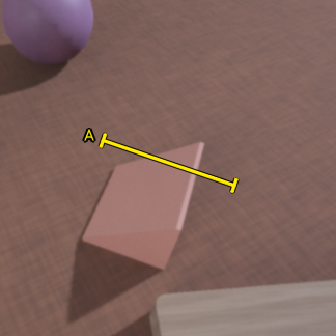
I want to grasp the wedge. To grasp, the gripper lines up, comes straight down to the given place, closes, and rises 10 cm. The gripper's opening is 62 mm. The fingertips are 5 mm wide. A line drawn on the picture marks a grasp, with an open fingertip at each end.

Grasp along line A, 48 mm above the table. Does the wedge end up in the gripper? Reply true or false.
false
